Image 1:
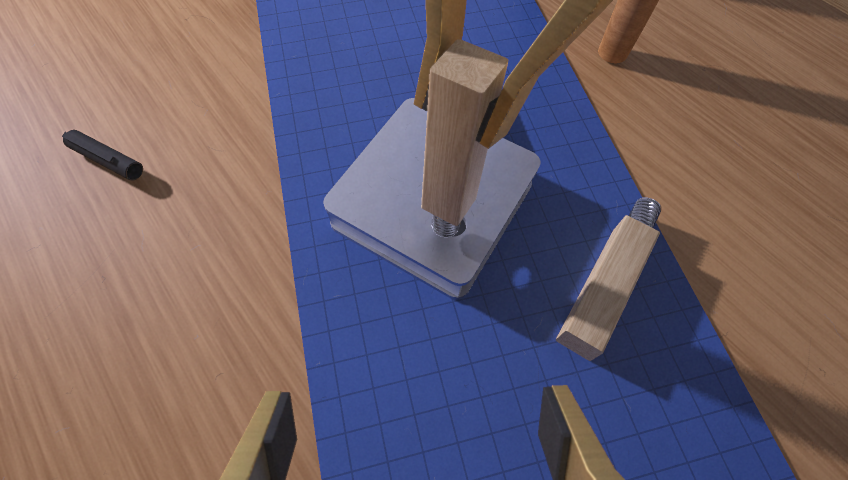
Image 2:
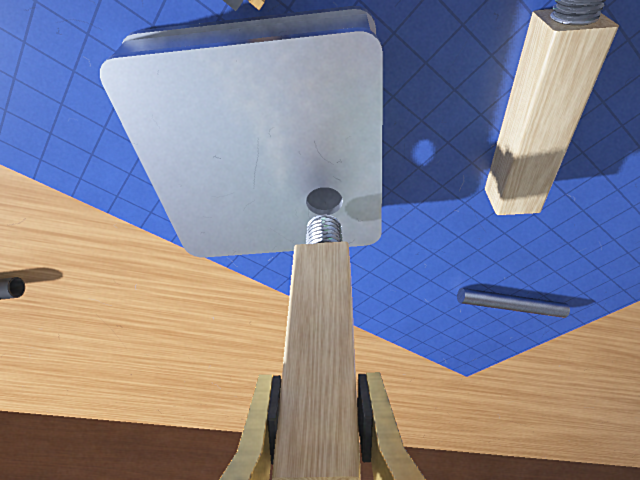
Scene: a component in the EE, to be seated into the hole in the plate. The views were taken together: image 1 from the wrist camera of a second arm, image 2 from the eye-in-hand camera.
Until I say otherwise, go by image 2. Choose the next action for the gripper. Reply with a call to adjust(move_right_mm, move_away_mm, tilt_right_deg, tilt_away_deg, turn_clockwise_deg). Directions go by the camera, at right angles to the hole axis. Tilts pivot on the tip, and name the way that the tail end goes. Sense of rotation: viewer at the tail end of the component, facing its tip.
adjust(0.2, -7.7, 1, 4, 0)
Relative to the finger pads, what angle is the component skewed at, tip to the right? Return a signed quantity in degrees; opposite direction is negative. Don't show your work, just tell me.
2
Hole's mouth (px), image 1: [452, 223]
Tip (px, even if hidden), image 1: [445, 225]
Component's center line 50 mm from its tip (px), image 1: [454, 167]
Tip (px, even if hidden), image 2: [324, 227]
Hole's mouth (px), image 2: [324, 201]
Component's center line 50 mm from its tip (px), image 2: [322, 316]
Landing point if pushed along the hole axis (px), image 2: [324, 214]
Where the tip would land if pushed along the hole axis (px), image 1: [444, 233]
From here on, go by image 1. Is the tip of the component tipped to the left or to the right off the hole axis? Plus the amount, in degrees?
Left, 1°
